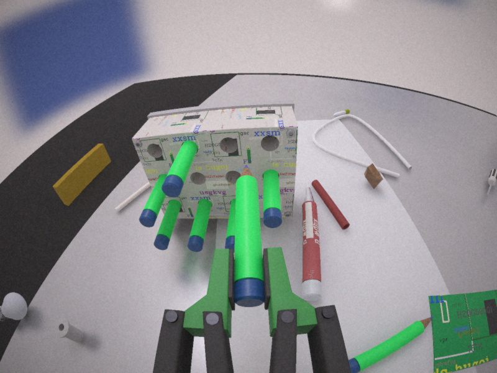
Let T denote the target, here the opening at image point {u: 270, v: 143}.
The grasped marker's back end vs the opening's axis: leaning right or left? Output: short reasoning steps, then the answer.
Leading end at (246, 165)
50 mm back along its center line: (247, 224)
If it were straight, that would be at (241, 223)
The difference has a component of 6.4 px right
At about 1.95 px/mm, that's 6.4 / 1.95 = 3.3 mm
Its back end leans asin(3.3 / 50) = 4° that way, so its leading end points left
Final answer: Right

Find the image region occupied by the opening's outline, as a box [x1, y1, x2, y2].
[260, 135, 279, 151]

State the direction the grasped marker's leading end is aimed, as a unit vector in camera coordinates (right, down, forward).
[-0.02, -0.67, 0.74]

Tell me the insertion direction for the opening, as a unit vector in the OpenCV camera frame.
[0.04, -0.66, 0.75]

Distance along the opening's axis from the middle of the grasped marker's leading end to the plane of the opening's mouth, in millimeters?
29.6 mm

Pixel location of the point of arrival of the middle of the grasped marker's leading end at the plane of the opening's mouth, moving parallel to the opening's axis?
(248, 143)

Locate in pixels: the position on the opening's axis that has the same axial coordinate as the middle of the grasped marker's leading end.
(271, 166)
